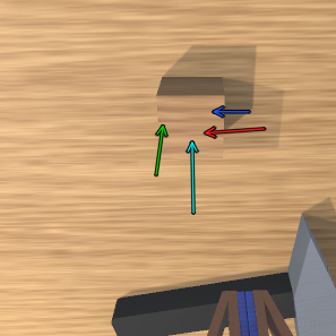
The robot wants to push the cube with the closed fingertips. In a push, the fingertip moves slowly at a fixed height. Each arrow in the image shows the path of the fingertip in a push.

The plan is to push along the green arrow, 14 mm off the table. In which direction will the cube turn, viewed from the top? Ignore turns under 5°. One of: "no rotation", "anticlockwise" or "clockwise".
clockwise

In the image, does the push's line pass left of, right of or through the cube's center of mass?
Left of it

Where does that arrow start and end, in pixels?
From [156, 175] to [162, 126]
